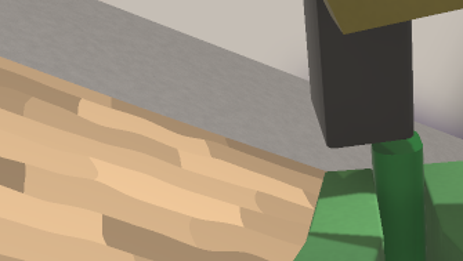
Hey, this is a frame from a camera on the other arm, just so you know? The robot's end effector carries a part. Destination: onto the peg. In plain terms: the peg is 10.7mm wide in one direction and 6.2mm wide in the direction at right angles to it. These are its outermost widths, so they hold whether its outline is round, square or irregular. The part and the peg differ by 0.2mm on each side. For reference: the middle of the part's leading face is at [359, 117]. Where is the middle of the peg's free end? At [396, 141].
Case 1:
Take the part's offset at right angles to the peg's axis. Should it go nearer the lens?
Yes
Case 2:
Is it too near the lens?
No
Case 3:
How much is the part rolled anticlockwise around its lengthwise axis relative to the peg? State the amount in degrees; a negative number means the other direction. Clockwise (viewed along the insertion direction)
8
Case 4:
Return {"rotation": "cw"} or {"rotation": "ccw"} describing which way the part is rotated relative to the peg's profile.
{"rotation": "ccw"}
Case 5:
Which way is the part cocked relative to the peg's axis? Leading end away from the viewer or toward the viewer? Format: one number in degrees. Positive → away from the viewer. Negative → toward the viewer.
10
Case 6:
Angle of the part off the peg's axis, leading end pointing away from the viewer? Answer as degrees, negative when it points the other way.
10
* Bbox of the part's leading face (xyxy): [310, 89, 415, 150]
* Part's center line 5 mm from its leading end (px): [357, 81]
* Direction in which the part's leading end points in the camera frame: [0.07, 0.92, 0.38]
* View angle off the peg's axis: 72°
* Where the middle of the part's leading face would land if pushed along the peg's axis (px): [361, 140]
